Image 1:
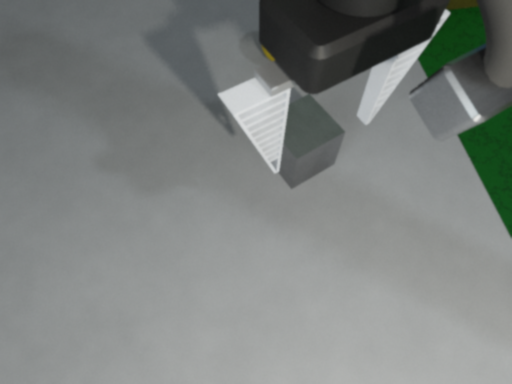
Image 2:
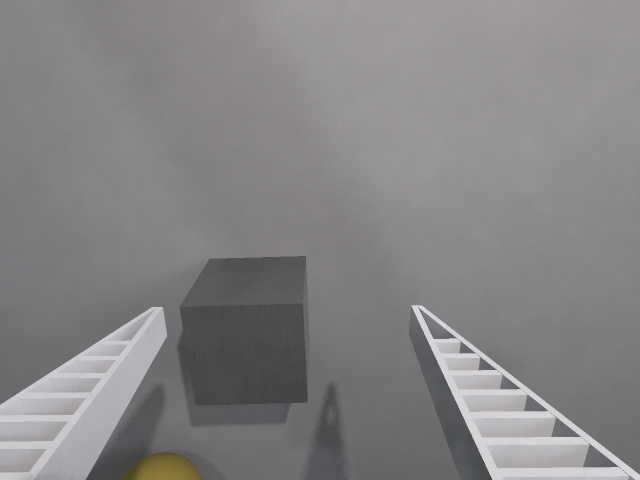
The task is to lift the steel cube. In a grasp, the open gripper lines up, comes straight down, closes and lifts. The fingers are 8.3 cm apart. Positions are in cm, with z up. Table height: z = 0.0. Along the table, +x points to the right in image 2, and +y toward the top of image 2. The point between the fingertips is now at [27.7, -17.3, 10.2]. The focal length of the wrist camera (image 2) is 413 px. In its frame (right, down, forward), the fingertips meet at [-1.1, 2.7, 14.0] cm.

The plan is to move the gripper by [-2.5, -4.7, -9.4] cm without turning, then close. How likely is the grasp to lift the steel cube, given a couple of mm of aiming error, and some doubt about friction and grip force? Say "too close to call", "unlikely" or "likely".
likely

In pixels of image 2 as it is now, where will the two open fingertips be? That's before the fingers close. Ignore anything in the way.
[187, 306] and [327, 306]

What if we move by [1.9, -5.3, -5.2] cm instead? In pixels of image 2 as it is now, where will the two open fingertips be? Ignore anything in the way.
[251, 357] and [416, 356]

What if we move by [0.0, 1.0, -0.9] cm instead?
[168, 282] and [405, 281]
